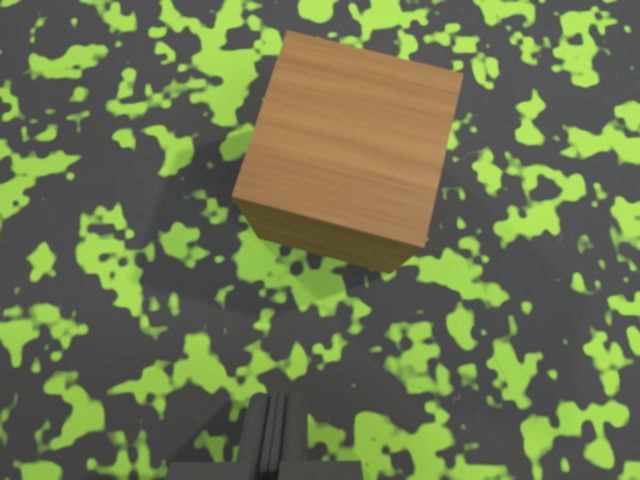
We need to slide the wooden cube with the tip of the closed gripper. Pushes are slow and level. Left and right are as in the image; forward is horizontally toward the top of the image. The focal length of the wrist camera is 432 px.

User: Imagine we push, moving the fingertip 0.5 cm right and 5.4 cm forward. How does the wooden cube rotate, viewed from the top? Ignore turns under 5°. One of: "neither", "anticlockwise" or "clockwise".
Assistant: clockwise

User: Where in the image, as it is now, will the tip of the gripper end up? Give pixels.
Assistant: (300, 217)

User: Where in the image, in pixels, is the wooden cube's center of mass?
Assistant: (345, 168)
